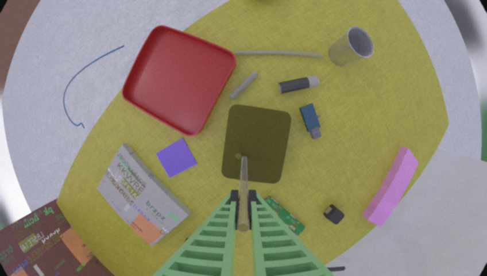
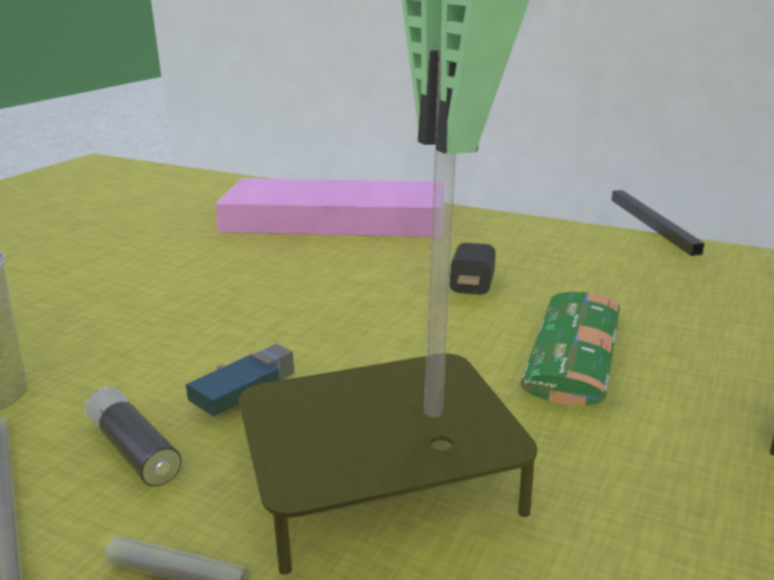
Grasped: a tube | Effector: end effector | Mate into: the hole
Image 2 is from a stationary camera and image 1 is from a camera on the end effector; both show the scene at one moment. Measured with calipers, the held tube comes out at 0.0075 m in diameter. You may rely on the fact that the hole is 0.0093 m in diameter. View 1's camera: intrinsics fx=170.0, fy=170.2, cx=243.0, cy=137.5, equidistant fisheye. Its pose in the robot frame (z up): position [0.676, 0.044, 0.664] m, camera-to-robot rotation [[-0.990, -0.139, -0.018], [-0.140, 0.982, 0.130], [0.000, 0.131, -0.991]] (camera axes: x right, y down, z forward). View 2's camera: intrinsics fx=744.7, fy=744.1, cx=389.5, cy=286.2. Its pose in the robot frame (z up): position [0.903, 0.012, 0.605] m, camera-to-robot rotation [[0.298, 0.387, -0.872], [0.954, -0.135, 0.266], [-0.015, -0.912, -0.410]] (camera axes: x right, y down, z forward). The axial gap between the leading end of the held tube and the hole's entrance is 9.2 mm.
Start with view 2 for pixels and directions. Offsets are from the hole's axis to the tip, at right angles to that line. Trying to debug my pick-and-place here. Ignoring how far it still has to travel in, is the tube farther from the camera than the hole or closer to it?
Farther

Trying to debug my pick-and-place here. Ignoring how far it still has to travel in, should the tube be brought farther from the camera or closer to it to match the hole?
Closer

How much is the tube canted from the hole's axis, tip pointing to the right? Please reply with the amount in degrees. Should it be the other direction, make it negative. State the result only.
-2

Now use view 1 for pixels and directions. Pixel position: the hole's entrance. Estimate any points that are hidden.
(238, 156)

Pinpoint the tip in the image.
(244, 158)

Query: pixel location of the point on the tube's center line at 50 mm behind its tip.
(244, 171)

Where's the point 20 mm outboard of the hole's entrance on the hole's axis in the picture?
(237, 159)

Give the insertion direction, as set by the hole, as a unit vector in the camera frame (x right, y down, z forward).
[0.00, -0.13, 0.99]

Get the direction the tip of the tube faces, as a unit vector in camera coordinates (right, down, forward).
[0.01, -0.16, 0.99]

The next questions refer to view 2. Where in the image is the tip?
(433, 411)

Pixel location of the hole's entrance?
(441, 443)

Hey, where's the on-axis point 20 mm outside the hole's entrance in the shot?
(442, 400)

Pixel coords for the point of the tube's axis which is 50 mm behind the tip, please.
(438, 298)

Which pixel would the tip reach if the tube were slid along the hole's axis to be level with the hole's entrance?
(433, 430)

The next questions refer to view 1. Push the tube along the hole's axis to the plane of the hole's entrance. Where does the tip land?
(244, 157)

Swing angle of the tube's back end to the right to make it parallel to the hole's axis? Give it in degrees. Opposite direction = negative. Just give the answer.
1

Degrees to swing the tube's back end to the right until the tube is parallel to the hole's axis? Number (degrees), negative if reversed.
1
